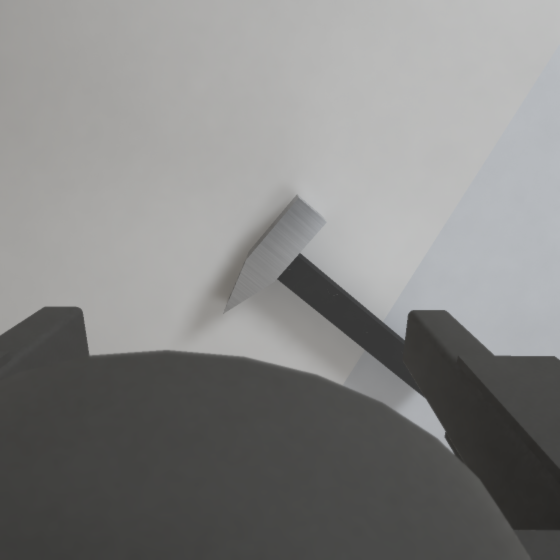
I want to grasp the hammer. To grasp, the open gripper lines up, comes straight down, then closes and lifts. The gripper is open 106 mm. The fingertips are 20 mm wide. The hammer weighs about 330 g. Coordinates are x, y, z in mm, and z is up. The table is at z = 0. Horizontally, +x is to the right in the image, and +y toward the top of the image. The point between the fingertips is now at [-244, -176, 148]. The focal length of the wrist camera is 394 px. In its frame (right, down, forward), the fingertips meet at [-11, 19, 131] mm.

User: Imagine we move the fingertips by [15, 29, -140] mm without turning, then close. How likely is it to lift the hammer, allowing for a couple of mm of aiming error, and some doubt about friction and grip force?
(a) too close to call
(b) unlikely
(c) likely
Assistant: a
